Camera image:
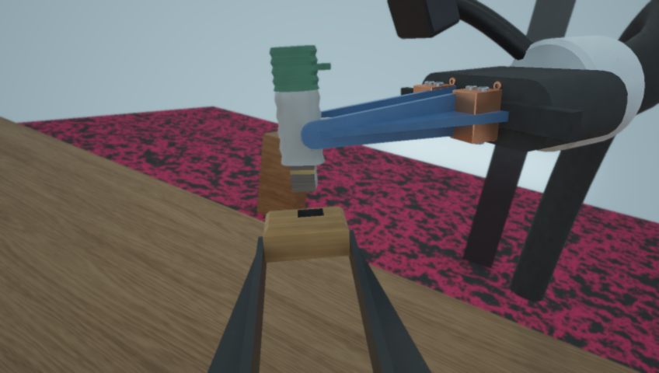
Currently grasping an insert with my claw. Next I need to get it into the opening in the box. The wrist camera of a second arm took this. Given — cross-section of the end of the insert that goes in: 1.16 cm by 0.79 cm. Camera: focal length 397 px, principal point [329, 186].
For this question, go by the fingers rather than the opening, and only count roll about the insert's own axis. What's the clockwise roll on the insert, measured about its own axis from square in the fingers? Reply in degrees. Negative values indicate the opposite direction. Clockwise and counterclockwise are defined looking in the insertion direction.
30

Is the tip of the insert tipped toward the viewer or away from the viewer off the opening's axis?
away

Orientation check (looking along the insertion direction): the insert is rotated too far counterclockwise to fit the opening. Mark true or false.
False

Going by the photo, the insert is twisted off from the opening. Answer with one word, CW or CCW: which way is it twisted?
CW

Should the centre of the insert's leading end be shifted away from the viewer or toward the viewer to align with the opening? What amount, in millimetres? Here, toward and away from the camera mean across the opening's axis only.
2 mm away
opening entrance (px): [310, 212]
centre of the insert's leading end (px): [305, 188]
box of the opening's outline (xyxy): [297, 208, 324, 217]
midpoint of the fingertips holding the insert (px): [294, 133]
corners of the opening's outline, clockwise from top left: [297, 210], [322, 208], [324, 215], [297, 217]
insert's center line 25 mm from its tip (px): [300, 139]
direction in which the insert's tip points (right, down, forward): [0.06, 0.92, 0.38]
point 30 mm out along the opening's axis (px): [306, 156]
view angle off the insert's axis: 67°
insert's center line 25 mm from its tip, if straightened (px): [301, 139]
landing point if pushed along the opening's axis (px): [306, 214]
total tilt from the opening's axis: 3°
